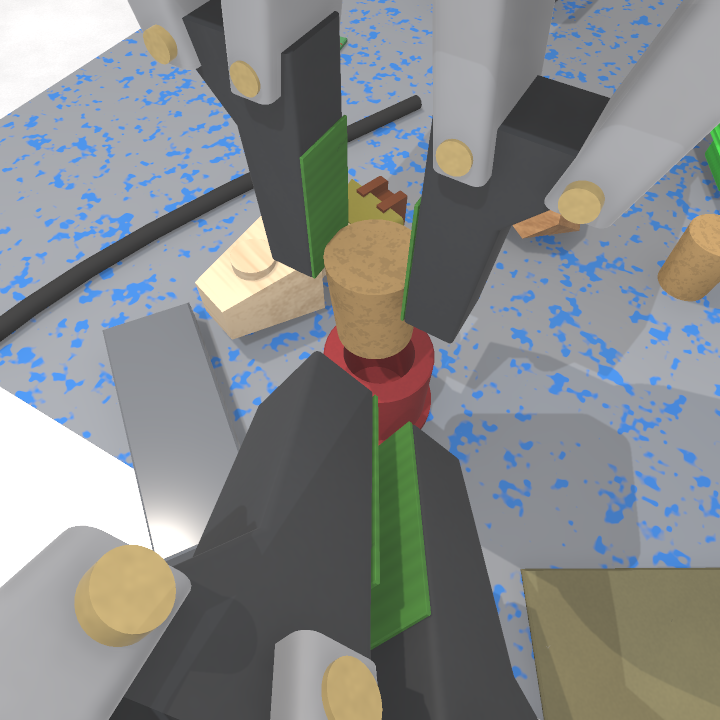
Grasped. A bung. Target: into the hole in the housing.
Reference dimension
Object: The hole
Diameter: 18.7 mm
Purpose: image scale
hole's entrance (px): x=379, y=352
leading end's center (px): x=375, y=327
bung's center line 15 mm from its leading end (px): x=375, y=283
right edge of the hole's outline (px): x=415, y=354
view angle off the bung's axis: 36°
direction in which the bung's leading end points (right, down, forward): [0.02, 0.54, 0.84]
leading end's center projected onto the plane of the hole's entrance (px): x=372, y=368
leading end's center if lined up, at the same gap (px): x=382, y=309
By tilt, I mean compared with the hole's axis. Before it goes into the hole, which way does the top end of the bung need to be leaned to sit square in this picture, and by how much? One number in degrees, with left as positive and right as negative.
-2°
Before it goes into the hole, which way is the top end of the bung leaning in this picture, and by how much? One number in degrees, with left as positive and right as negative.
2°
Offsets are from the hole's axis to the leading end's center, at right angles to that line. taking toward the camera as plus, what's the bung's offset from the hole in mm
+5 mm
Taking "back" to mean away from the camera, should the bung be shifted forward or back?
back
